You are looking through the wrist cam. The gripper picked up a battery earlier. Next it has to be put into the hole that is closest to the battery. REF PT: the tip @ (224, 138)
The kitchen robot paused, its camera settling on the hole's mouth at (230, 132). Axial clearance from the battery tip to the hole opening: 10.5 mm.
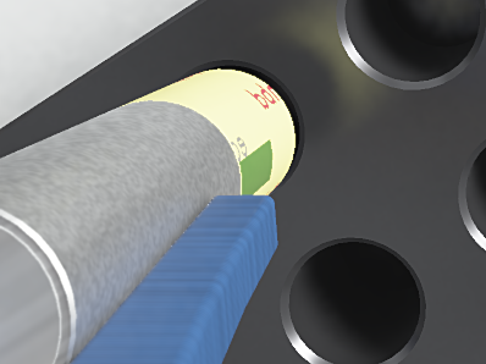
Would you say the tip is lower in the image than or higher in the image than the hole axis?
Higher
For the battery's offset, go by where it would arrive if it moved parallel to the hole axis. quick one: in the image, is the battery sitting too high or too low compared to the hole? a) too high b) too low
a
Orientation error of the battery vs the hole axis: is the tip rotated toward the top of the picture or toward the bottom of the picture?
Down
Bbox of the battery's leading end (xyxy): [152, 68, 295, 208]
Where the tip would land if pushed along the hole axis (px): (257, 114)
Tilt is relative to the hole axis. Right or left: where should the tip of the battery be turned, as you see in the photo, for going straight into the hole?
right
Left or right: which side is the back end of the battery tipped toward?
Right
